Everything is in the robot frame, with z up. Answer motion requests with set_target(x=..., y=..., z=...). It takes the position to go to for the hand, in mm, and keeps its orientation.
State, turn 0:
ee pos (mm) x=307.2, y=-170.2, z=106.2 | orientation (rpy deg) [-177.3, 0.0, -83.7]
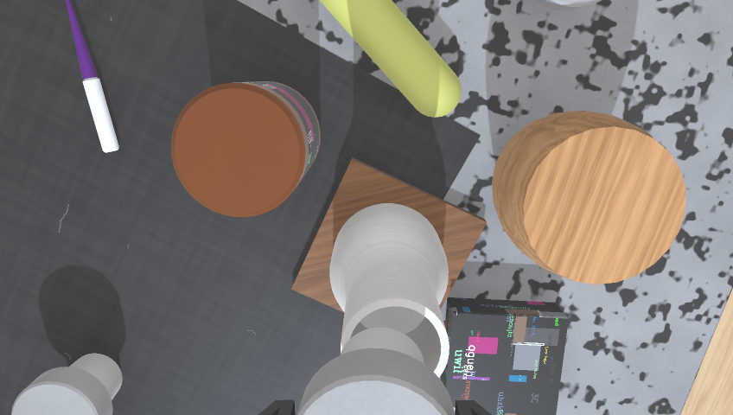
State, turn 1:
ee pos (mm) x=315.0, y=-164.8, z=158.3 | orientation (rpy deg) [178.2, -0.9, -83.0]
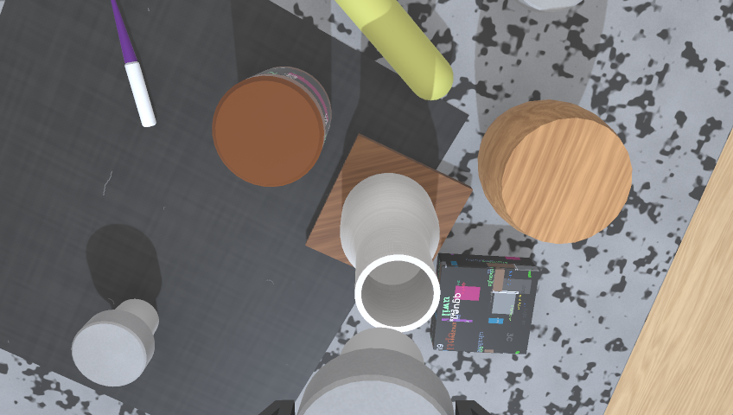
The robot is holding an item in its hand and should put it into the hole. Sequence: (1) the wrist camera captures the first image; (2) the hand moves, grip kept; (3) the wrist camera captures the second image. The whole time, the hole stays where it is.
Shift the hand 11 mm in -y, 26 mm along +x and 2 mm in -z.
set_target(x=341.0, y=-175.8, z=156.3)
